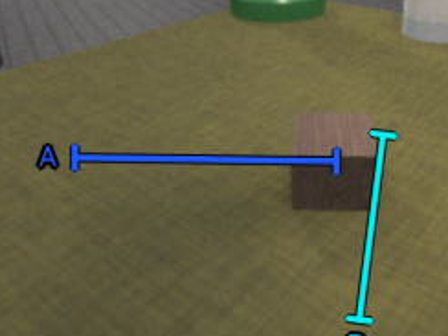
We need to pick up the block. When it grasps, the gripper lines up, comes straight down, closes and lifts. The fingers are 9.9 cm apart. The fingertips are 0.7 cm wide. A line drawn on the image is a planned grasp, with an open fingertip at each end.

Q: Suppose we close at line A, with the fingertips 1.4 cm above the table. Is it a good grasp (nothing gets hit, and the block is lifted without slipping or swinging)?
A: No
